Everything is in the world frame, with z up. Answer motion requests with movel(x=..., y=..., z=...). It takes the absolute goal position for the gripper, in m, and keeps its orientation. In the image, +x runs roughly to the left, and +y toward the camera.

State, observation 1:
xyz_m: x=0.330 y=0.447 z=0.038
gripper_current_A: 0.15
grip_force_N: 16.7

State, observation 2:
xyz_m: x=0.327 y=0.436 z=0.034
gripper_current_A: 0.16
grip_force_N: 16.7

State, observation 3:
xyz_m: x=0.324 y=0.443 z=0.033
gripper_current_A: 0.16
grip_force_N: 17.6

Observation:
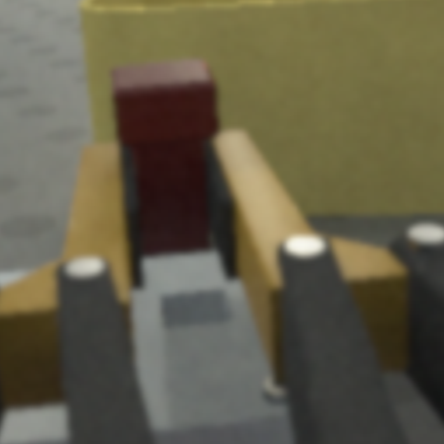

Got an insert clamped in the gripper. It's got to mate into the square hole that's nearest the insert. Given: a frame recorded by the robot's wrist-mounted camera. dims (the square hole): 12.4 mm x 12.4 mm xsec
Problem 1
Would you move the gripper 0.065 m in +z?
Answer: movel(x=0.324, y=0.443, z=0.098)

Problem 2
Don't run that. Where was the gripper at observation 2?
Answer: x=0.327 y=0.436 z=0.034

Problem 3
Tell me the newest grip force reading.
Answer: 17.6 N
